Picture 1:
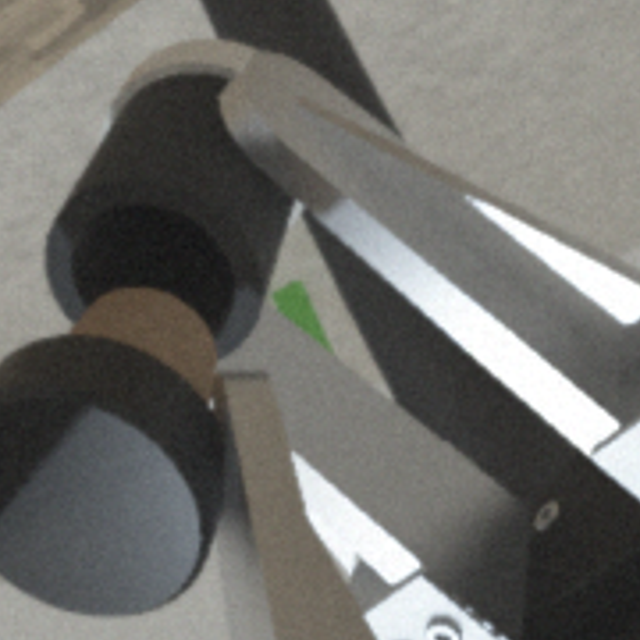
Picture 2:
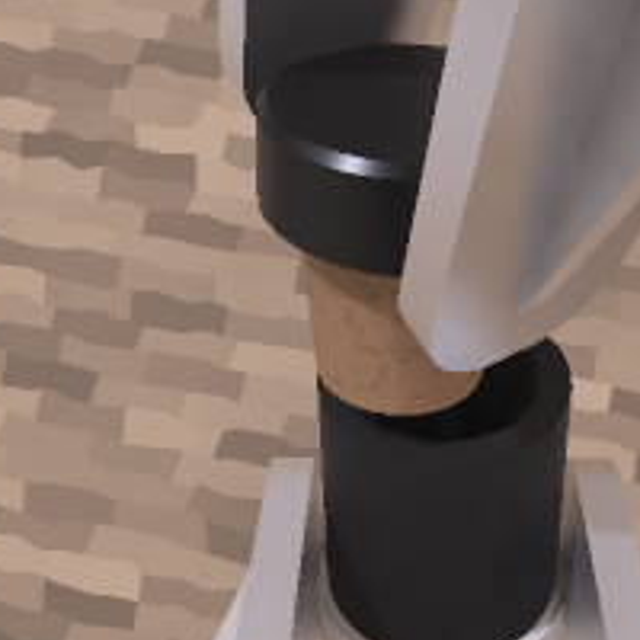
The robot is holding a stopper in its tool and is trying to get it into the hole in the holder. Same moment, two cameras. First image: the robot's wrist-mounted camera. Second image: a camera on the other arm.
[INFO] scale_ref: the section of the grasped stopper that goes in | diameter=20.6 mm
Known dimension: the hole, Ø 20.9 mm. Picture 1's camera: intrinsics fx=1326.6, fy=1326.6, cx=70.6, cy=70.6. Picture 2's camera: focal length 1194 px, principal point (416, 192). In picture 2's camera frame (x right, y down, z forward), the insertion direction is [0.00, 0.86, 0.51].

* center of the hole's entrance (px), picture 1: (151, 277)
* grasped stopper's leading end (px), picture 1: (147, 349)
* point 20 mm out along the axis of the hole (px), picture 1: (105, 378)
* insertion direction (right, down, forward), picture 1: [0.30, -0.42, 0.85]
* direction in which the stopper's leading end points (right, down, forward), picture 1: [0.31, -0.36, 0.88]
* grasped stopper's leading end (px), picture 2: (399, 361)
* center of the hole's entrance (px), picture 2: (444, 375)
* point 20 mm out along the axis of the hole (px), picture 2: (446, 220)
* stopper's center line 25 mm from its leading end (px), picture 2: (411, 145)
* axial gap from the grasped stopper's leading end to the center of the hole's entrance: 6 mm
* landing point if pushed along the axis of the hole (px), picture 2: (399, 403)
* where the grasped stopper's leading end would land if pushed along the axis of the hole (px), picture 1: (158, 322)
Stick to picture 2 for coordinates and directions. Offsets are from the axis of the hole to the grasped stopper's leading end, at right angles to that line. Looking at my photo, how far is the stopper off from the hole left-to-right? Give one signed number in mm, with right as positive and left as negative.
-5 mm
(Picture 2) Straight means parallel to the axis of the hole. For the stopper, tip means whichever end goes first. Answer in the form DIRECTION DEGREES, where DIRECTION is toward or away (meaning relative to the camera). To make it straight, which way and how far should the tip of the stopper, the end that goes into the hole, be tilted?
away 2
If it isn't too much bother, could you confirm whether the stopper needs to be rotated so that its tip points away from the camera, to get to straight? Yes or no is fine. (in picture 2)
Yes
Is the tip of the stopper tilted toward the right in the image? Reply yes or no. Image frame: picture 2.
no
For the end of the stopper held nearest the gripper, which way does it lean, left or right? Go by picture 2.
right
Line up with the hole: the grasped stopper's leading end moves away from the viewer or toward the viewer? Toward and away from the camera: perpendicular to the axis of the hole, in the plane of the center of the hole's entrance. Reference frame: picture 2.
away
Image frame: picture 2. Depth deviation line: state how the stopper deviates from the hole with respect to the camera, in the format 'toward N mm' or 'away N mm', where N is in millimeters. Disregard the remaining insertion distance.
toward 5 mm
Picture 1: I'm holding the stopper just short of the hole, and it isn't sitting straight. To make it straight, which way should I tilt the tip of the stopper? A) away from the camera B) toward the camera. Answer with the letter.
B
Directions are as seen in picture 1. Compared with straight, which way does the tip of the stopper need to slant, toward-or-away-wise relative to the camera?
Toward the camera
